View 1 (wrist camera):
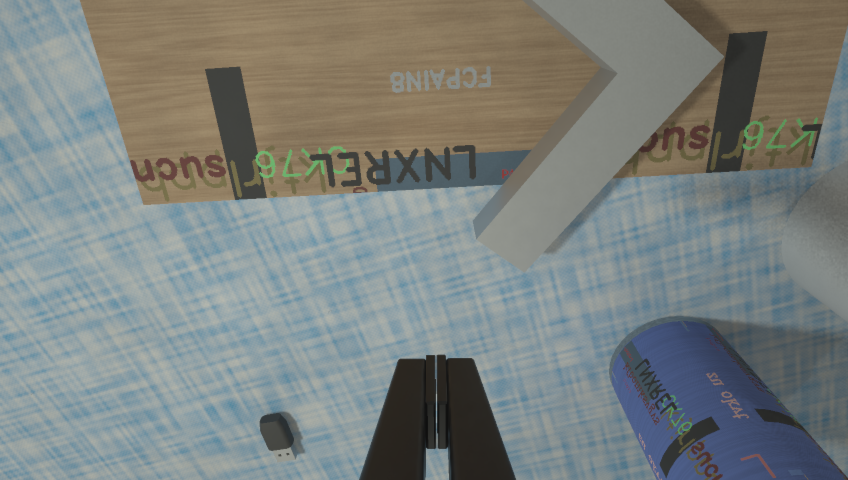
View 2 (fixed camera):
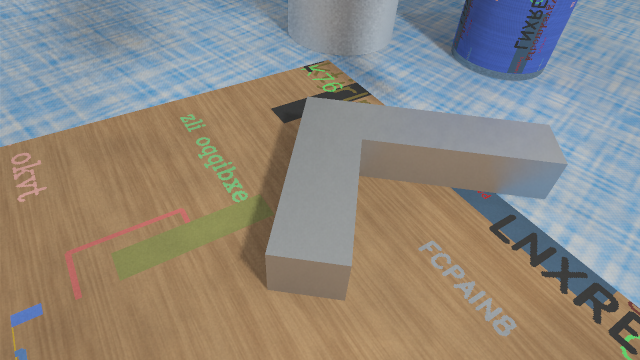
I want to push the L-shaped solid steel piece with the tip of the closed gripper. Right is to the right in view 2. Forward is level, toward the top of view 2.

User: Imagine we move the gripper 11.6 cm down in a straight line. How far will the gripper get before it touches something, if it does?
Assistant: All the way
